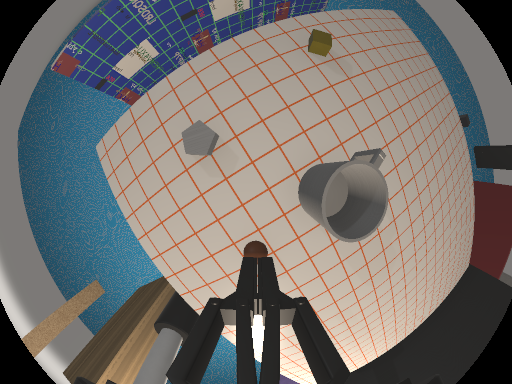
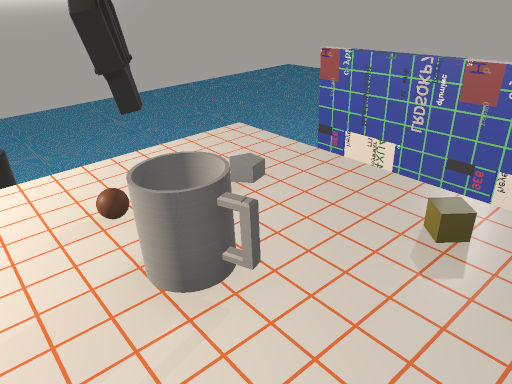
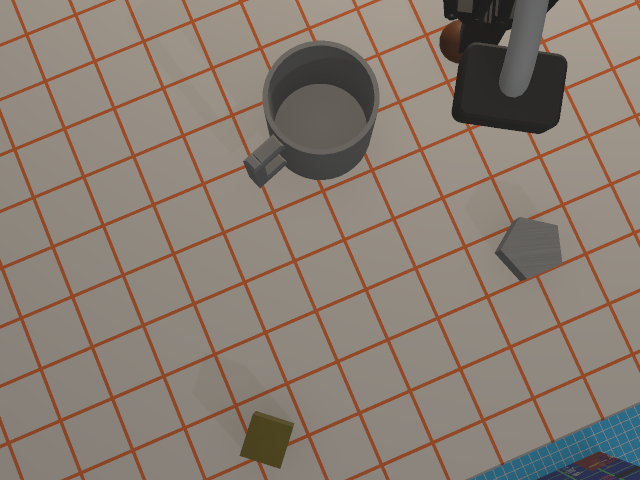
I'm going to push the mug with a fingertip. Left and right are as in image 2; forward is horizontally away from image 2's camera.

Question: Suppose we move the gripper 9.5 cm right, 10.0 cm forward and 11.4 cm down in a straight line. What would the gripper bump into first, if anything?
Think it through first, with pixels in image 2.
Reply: Path of the gripper's tip: (132, 109) to (242, 172)
Height above the table: 11.5 cm to 0.1 cm
After 14.7 cm, a finger hits the pentagonal steel block at (229, 165).
Answer: The pentagonal steel block
